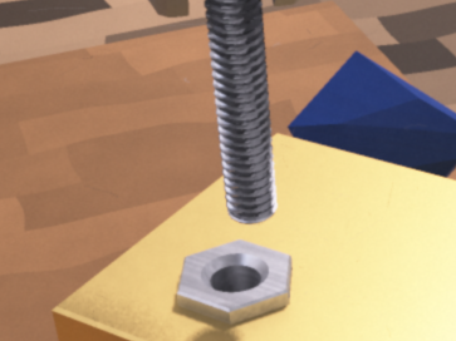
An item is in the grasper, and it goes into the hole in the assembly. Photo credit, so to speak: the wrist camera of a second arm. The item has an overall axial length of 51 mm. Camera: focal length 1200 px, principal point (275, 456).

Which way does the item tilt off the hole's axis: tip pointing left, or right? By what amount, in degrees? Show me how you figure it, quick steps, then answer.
Tip at (252, 210)
30 mm back along its center line: (236, 34)
If it were straight, that would be at (236, 22)
The difference has a component of 1.5 px left
At about 7.24 px/mm, that's 1.5 / 7.24 = 0.2 mm
Its top leans asin(0.2 / 30) = 0° that way
Answer: 0 degrees
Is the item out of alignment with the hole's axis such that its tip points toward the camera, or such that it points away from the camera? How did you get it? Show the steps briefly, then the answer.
If it were straight, the item would be seen about 59° from end-on
It's seen about 52° from end-on
Its top leans 59 - 52 = 7° toward the camera, so its tip points away from the camera
Answer: Away
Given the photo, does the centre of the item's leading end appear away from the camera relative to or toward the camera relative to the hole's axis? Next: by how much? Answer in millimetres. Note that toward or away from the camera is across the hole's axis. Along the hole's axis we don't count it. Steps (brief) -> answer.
Tip at (252, 210), hole at (234, 272)
Gap along the axis ≈ 13.4 mm
Pushed straight in, it lands at (257, 281)
Its miss has a component of 11.0 px toward the camera
Scale that way ≈ 3.45 px/mm
Offset = 11.0 / 3.45 = 3.2 mm
Answer: Toward, 3.2 mm
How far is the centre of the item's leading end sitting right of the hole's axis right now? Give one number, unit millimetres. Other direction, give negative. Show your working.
Tip at (252, 210), hole at (234, 272)
Gap along the axis ≈ 13.4 mm
Pushed straight in, it lands at (257, 281)
Its miss has a component of 22.2 px right
Scale that way ≈ 6.08 px/mm
Offset = 22.2 / 6.08 = 3.7 mm
Answer: 3.7
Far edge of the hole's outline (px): (233, 258)
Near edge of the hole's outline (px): (236, 287)
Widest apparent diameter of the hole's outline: 52 px
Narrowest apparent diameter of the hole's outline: 29 px
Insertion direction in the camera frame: [0.06, 0.73, 0.68]
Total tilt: 6 degrees
